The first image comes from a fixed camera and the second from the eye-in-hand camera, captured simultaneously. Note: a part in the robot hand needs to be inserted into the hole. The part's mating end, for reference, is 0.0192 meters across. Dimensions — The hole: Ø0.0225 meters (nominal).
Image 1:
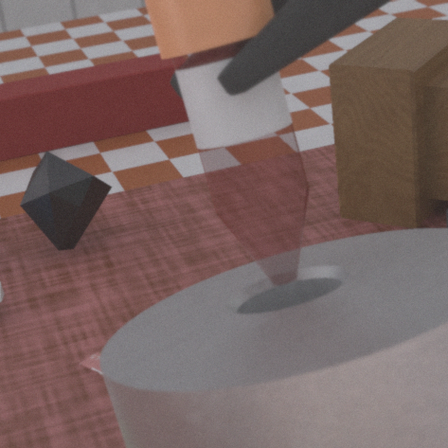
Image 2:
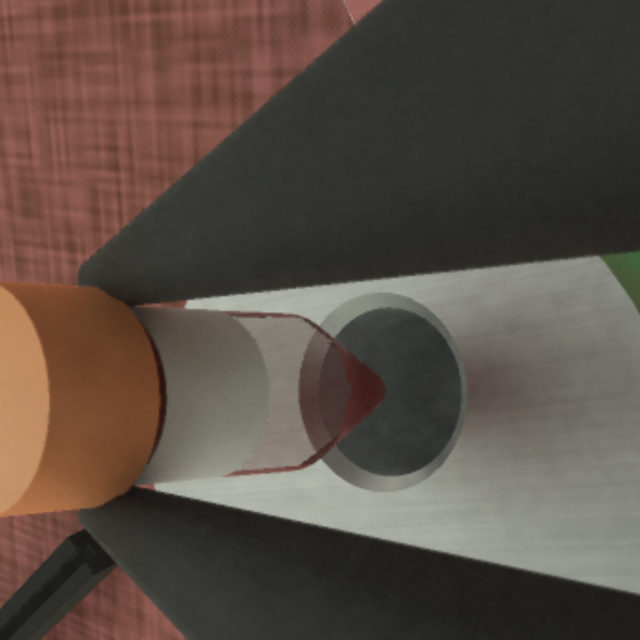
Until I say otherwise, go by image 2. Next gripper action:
It's lined up and straight, so push it straight in.
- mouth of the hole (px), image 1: (287,288)
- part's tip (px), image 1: (285,281)
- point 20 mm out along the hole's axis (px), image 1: (261,195)
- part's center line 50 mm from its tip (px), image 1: (218,38)
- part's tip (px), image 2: (370,390)
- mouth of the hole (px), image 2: (377,392)
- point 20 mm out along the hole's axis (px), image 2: (277,394)
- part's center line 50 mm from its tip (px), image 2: (77,396)
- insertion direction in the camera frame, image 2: [0.78, 0.00, 0.63]
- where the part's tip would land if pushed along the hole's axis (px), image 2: (377,390)
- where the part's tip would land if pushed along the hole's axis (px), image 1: (287,288)
